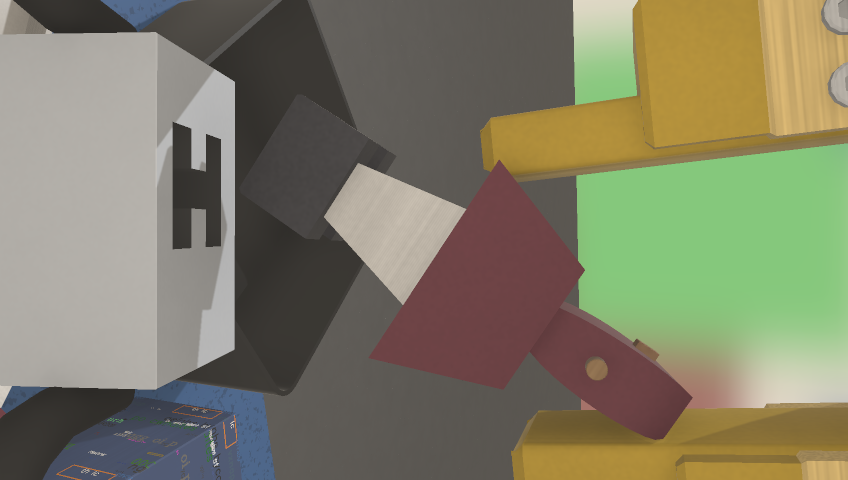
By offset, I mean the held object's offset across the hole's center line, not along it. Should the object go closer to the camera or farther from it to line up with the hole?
Closer

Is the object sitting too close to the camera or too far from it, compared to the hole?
Too far

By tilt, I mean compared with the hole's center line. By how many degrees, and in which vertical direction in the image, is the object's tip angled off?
32° up

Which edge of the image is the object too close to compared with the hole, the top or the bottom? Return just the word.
top

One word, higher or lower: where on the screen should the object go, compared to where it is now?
lower

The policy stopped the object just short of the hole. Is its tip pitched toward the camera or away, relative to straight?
Its tip is pitched away from the camera.

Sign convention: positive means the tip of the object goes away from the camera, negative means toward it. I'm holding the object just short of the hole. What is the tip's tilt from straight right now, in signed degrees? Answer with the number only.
11

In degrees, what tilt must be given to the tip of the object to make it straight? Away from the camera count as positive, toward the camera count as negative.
-11°

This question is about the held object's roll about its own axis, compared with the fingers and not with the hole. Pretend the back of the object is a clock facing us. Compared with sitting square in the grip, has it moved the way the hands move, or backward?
It has moved the way the hands move, 3°.

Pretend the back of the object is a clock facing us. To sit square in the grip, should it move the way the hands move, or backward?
It should move backward, 3°.

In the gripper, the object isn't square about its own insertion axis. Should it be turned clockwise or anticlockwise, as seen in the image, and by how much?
anticlockwise, 3°
